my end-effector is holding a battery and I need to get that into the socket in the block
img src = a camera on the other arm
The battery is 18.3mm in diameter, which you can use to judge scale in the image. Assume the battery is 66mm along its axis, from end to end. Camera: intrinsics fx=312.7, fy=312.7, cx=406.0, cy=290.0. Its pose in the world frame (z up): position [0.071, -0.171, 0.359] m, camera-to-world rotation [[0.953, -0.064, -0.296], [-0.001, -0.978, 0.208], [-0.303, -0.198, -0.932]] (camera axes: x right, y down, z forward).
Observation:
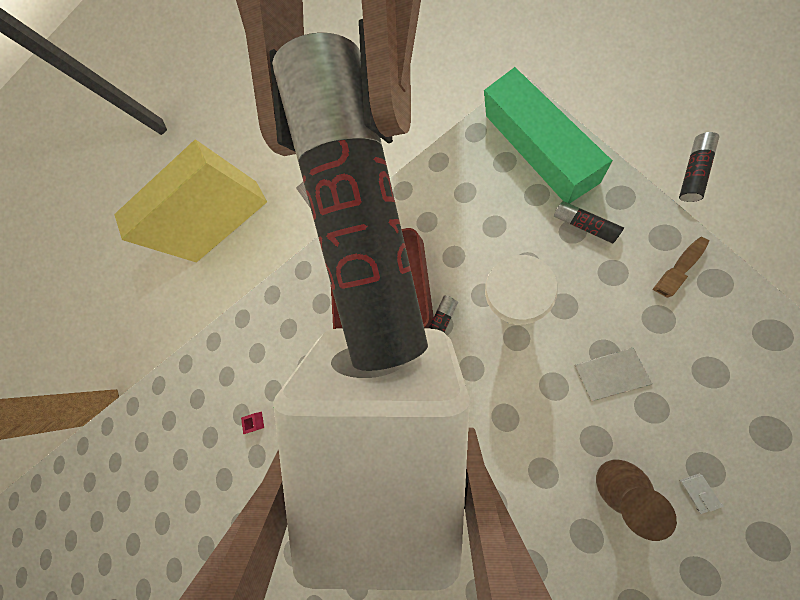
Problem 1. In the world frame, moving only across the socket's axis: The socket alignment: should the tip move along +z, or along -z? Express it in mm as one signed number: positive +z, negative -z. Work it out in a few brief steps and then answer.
Move right ≈ -5.3 mm, along [0.92, 0.04, -0.38]
Move farther from the camera ≈ 6.1 mm, along [-0.36, 0.43, -0.83]
z: -5.3 × -0.38 + 6.1 × -0.83 = -3.0 mm
Answer: -3.0
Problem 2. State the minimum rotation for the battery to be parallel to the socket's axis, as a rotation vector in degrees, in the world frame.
[2, 6, -13]
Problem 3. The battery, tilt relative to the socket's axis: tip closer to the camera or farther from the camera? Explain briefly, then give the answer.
If it were straight, the battery would be seen about 65° from end-on
It's seen about 72° from end-on
Its rear end leans 72 - 65 = 7° farther from the camera, so its tip points closer to the camera
Answer: closer
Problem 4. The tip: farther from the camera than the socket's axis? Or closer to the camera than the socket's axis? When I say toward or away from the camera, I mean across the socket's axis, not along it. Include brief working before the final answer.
Tip at (390, 354), socket at (369, 359)
Gap along the axis ≈ 3.9 mm
Pushed straight in, it lands at (390, 369)
Its miss has a component of 11.5 px closer to the camera
Scale that way ≈ 1.88 px/mm
Offset = 11.5 / 1.88 = 6.1 mm
Answer: closer
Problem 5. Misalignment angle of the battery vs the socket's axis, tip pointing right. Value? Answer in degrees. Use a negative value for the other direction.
12
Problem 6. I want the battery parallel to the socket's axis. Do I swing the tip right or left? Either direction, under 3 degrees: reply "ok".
left
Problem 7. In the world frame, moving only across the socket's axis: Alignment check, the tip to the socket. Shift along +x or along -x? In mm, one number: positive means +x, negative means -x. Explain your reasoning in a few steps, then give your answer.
Move right ≈ -5.3 mm, along [0.92, 0.04, -0.38]
Move farther from the camera ≈ 6.1 mm, along [-0.36, 0.43, -0.83]
x: -5.3 × 0.92 + 6.1 × -0.36 = -7.1 mm
Answer: -7.1
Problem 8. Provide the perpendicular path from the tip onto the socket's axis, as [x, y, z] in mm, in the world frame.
[-7.1, 2.4, -3.0]
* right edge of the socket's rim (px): (405, 357)
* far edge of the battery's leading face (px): (390, 343)
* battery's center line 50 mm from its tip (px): (336, 136)
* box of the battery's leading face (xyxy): [352, 340, 428, 372]
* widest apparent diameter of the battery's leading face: 78 px
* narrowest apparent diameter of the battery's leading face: 25 px
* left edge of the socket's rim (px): (331, 360)
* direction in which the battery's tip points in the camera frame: [0.23, 0.96, 0.14]
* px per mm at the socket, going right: 3.9
